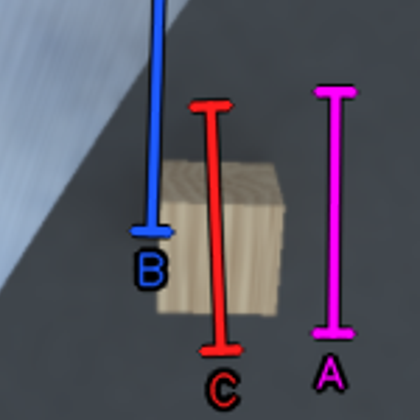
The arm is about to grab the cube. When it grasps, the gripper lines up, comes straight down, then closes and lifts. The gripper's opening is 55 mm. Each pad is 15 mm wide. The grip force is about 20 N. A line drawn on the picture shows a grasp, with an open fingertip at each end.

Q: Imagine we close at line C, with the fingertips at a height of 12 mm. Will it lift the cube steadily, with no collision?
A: Yes
